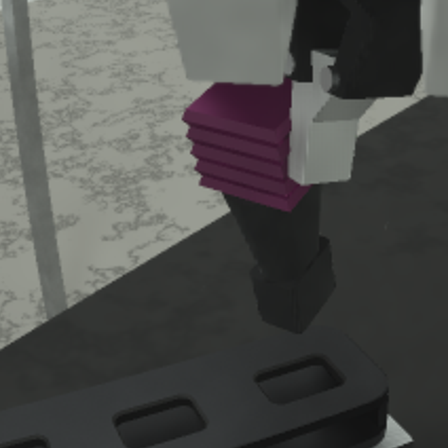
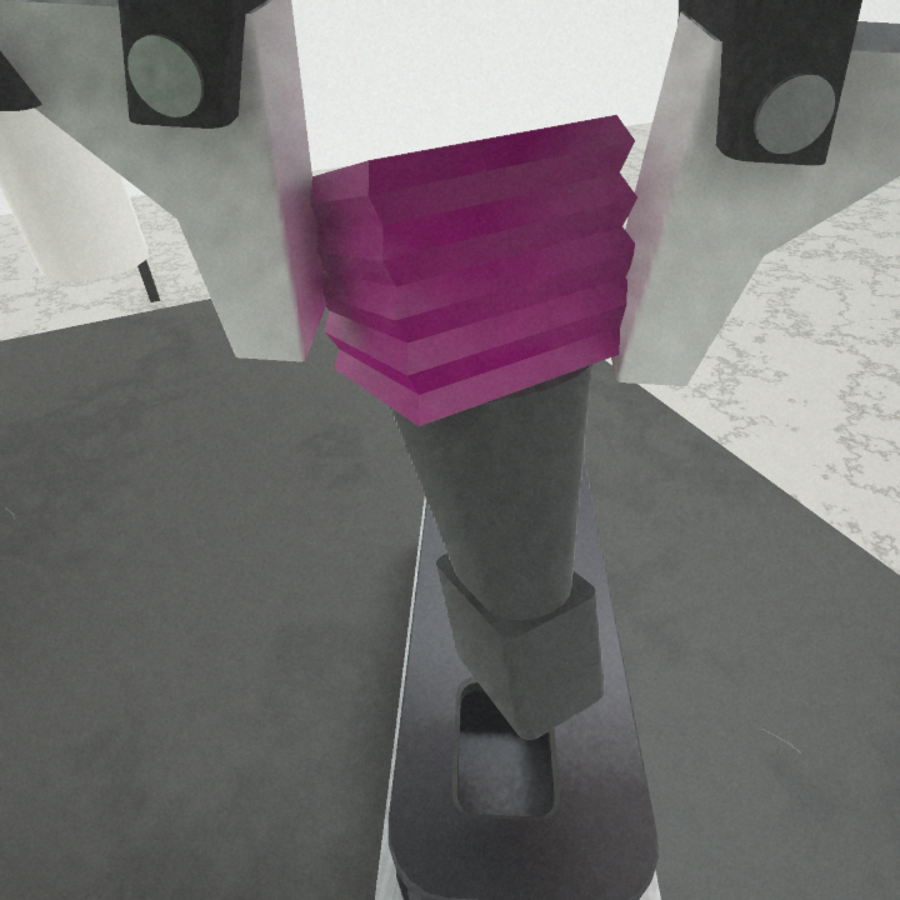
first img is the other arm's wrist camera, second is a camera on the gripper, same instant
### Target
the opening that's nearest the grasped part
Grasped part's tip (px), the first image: [298, 303]
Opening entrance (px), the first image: [299, 378]
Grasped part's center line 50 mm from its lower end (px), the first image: [269, 150]
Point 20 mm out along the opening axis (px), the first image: [298, 317]
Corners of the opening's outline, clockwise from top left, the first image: [252, 374], [320, 353], [347, 381], [276, 405]
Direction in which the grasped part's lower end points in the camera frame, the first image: [0.10, 0.76, 0.64]
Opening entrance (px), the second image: [504, 741]
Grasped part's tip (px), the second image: [526, 674]
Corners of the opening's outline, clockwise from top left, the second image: [461, 679], [546, 682], [556, 815], [456, 810]
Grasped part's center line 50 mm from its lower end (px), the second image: [467, 320]
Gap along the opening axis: 2.25 cm
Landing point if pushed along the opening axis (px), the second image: [519, 750]
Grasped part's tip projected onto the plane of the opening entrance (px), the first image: [299, 372]
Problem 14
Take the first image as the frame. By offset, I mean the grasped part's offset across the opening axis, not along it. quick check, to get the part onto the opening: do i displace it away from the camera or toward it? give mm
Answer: toward the camera, 2.7 mm
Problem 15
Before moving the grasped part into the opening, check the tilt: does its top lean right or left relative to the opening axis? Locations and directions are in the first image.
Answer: Left
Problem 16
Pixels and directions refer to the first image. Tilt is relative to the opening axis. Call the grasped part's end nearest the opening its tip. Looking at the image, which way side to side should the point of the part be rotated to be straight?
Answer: Left
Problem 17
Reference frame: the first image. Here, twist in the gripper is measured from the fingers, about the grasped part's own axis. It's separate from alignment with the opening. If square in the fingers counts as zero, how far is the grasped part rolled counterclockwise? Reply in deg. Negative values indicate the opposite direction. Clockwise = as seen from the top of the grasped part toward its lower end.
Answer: 29
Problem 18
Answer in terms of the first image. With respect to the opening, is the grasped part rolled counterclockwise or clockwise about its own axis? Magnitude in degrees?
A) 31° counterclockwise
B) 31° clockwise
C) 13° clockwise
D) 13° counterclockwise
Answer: A
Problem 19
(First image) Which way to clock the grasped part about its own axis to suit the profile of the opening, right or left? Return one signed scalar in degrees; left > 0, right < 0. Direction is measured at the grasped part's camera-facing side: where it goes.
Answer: 31
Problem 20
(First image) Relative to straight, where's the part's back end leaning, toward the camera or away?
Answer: It's leaning toward the camera.
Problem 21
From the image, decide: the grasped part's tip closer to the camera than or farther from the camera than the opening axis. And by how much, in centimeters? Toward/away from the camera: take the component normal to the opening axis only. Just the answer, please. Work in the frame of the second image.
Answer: Closer, 0.11 cm
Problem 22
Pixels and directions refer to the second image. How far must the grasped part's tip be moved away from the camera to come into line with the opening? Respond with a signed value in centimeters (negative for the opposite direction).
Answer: 0.11
